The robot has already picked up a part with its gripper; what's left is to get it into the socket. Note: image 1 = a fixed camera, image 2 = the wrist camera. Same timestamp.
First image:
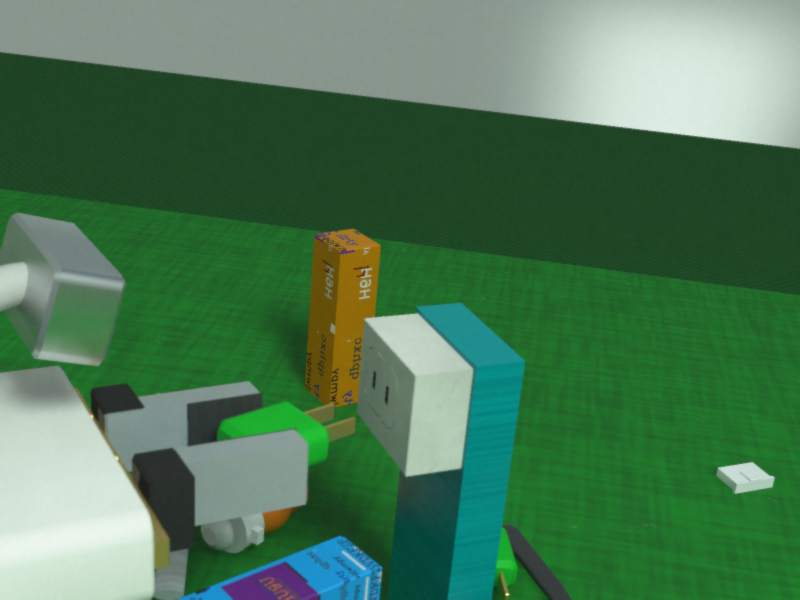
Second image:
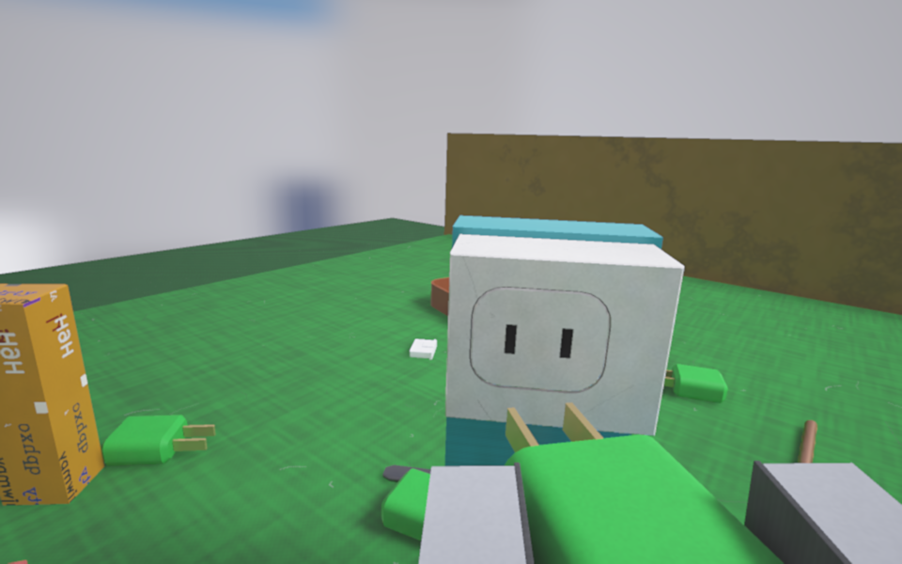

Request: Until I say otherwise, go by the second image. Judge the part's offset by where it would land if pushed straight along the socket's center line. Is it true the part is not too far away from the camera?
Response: No

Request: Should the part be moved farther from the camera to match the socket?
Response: No

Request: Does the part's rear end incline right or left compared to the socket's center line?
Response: Right

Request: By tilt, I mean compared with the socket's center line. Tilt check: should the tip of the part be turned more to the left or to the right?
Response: right

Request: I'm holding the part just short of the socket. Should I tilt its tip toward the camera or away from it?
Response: Away from the camera.

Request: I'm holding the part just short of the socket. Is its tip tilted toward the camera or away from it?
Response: Toward the camera.

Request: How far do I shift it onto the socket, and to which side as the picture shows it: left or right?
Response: 2.1 mm to the right

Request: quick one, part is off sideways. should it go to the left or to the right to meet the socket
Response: to the right

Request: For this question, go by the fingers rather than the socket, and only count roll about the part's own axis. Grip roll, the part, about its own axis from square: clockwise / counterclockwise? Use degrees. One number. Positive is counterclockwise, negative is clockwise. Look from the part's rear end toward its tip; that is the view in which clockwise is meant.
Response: -5
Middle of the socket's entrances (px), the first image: (380, 387)
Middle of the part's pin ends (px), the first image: (343, 417)
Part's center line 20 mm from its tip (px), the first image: (301, 431)
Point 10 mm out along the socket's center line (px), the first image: (355, 390)
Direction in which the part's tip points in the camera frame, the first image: [0.74, -0.19, 0.64]
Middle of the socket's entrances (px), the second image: (538, 341)
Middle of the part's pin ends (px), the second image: (538, 417)
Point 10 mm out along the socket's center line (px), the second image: (541, 360)
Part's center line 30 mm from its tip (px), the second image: (614, 526)
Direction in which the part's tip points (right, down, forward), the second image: [-0.21, -0.28, 0.94]
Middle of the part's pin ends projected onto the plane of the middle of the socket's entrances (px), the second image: (534, 385)
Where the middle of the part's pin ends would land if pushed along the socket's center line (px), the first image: (378, 413)
